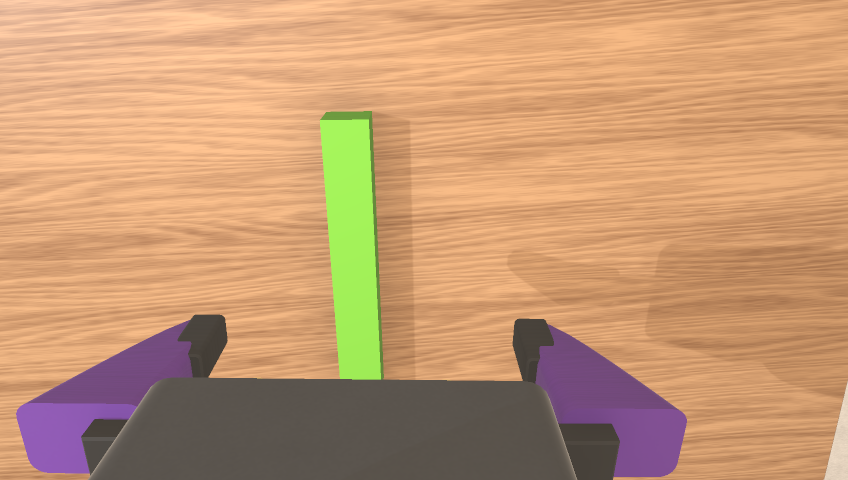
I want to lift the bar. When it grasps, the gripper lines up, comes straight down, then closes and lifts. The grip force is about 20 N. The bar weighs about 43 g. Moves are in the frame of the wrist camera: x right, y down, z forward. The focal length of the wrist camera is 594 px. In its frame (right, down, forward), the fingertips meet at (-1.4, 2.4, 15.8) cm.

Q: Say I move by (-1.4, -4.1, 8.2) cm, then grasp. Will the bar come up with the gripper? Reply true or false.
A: false

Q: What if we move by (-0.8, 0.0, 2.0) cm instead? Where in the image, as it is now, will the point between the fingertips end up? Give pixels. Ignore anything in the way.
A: (349, 320)

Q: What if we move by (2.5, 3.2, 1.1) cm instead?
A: (462, 438)

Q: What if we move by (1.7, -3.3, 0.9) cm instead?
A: (433, 210)

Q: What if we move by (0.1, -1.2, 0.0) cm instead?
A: (373, 286)

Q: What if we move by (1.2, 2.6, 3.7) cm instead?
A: (417, 392)

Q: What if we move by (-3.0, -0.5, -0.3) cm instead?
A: (254, 314)

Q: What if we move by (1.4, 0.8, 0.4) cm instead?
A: (424, 356)
